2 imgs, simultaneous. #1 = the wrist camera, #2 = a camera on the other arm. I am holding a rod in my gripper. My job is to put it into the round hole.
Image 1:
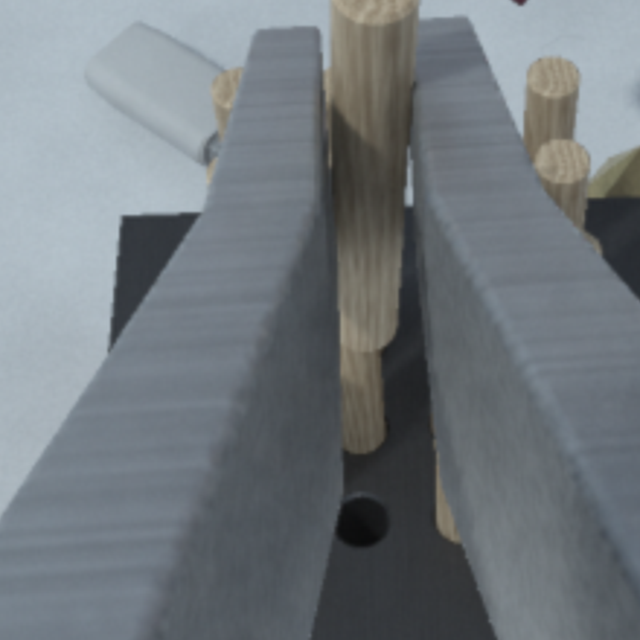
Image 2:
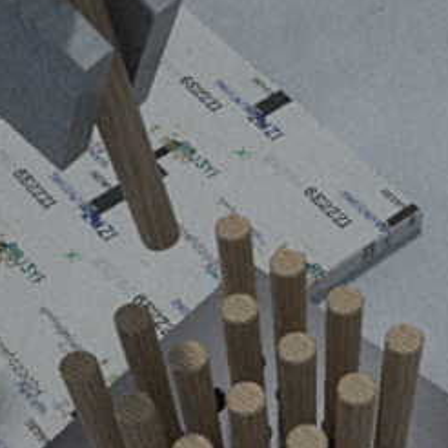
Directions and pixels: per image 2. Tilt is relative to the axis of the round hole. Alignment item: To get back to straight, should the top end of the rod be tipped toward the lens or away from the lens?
The top end should be tipped 3° toward the lens.
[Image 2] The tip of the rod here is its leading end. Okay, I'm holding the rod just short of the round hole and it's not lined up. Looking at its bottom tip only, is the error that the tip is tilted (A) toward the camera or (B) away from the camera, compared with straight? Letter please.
A
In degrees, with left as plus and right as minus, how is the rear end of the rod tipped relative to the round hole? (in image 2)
+6°
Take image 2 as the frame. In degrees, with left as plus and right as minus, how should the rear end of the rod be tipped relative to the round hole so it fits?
-6°
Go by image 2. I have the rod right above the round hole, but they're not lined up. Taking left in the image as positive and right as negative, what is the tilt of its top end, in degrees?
6°
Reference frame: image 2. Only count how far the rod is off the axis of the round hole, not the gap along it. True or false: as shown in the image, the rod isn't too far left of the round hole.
False
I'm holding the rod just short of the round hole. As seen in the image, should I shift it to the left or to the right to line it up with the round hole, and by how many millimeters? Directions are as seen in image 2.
To the right, 2.3 mm
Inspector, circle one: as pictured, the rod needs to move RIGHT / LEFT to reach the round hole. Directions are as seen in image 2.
Right
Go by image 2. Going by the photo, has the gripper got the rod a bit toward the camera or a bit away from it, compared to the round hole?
A bit toward the camera, 0.6 mm.
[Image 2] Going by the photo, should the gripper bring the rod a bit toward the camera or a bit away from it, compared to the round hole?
A bit away from the camera, 0.6 mm.
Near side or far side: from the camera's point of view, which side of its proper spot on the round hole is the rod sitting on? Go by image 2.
Near side
